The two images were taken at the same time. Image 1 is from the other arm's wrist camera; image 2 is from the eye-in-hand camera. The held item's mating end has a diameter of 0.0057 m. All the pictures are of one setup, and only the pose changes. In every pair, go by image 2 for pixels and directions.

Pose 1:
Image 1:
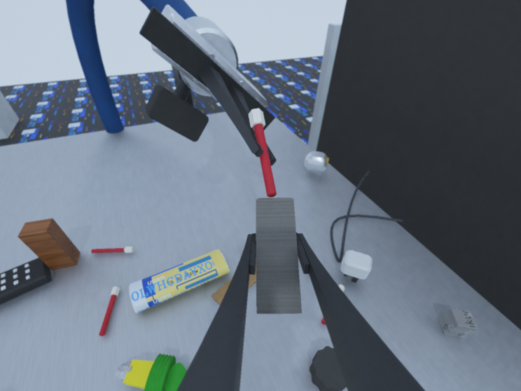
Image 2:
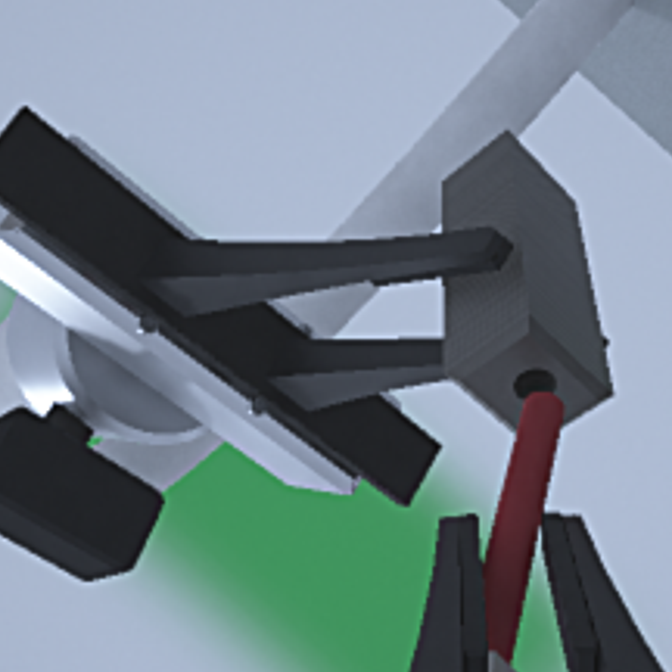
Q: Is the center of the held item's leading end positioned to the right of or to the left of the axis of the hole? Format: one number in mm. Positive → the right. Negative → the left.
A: 1.1
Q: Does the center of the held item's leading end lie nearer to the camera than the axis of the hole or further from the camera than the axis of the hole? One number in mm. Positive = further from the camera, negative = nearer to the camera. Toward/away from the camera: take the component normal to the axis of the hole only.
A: -1.3
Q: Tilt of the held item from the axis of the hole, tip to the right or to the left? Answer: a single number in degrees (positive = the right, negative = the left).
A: 13
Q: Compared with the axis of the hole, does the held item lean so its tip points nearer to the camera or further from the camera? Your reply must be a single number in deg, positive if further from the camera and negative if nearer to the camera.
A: 3
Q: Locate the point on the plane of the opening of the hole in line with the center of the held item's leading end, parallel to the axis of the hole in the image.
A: (541, 377)

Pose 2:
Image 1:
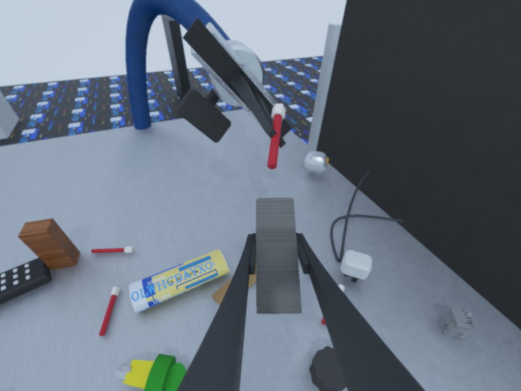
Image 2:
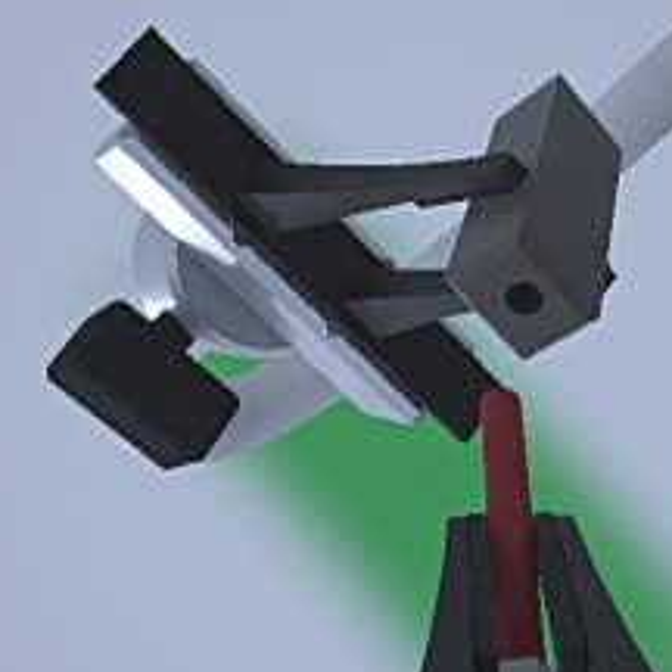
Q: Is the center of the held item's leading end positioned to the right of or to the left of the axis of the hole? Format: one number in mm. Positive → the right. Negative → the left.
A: -0.1
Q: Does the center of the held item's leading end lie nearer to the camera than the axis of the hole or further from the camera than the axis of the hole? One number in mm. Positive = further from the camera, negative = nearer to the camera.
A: 0.0
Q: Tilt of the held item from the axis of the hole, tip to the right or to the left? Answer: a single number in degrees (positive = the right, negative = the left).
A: -11
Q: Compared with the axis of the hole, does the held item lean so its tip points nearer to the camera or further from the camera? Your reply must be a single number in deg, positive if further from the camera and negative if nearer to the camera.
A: 2
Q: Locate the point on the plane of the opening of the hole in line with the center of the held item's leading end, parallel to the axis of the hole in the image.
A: (523, 298)

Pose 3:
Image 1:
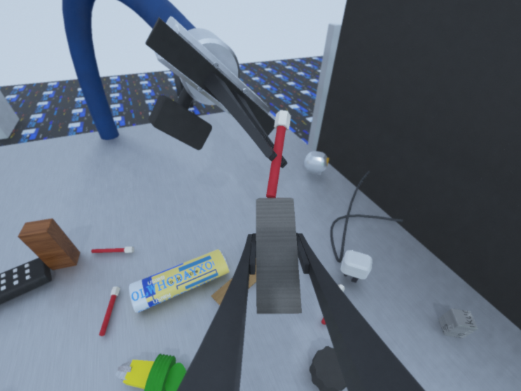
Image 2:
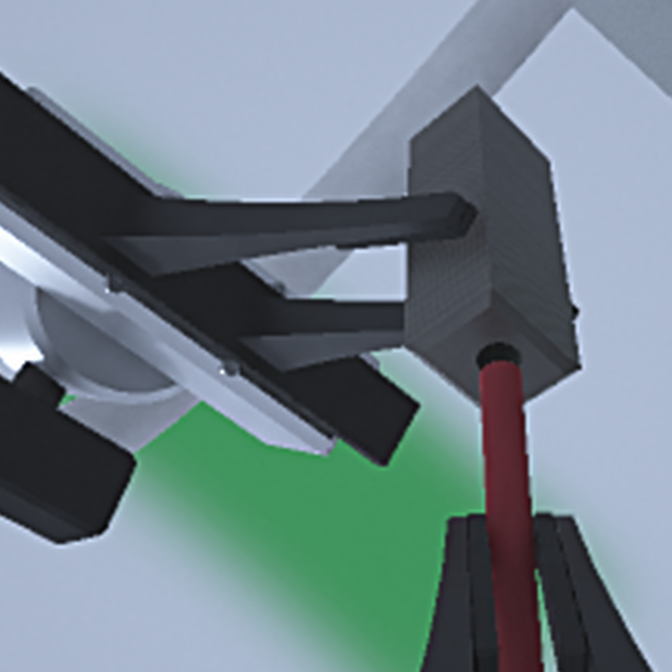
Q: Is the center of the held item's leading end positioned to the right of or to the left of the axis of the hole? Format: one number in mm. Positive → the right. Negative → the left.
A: 0.1
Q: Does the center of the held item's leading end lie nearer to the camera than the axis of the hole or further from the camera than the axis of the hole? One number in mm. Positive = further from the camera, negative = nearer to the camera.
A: -1.8
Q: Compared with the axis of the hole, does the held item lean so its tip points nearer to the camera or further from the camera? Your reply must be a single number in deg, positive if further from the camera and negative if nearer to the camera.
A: -13
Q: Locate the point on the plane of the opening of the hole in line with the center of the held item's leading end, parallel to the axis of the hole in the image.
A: (498, 349)
